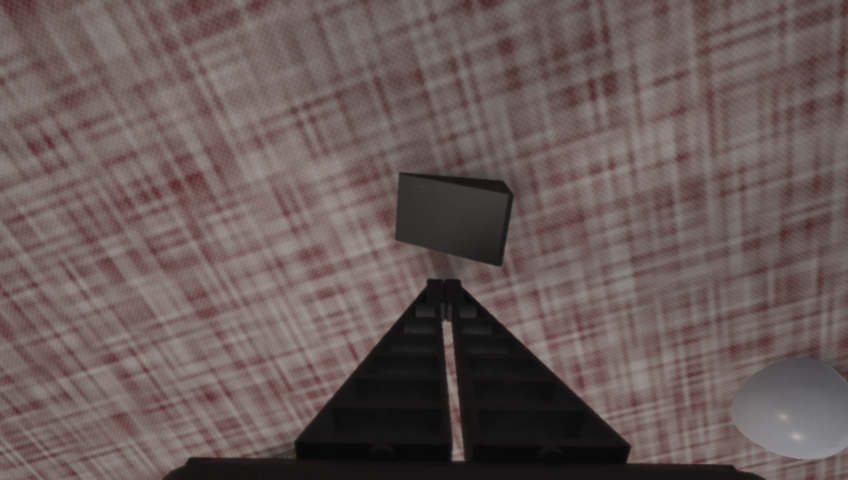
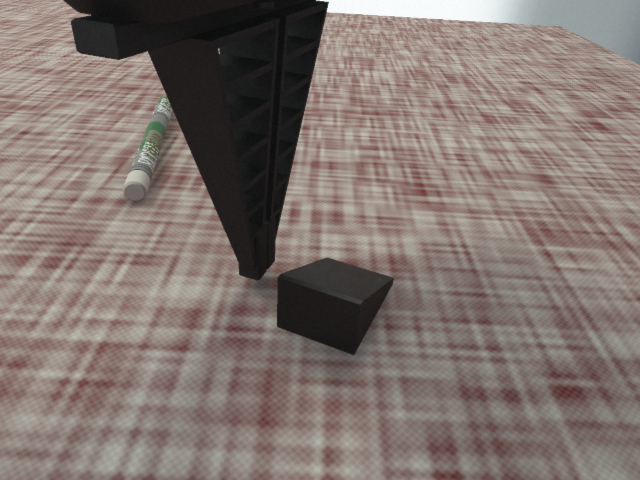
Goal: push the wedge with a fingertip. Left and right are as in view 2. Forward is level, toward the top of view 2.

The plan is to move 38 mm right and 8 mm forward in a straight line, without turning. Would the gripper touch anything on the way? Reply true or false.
true
